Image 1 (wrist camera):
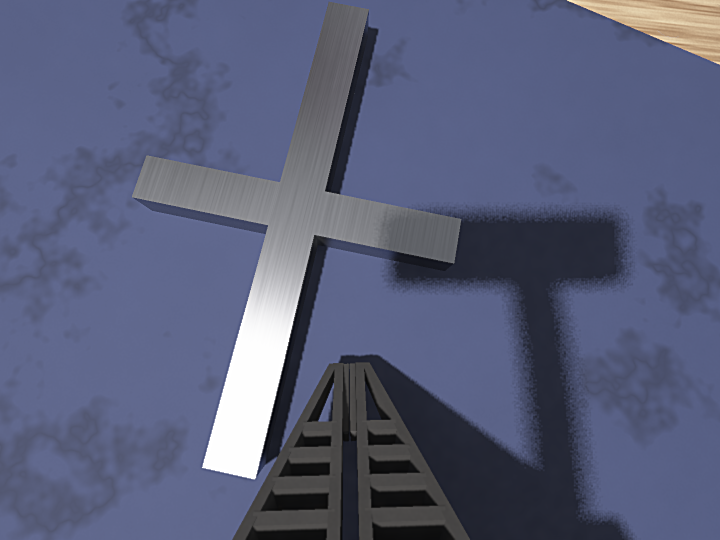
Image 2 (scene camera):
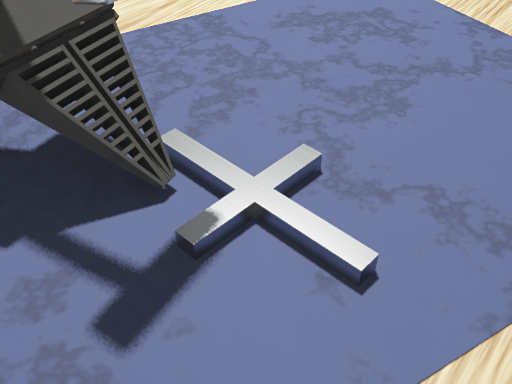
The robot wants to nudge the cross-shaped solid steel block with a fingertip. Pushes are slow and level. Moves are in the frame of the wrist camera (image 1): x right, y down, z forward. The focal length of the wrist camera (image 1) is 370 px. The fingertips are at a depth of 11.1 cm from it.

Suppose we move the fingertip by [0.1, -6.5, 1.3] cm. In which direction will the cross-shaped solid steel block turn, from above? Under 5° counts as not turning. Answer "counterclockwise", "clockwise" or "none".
counterclockwise

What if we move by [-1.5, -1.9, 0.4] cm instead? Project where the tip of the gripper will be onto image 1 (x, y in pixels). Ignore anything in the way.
[302, 304]
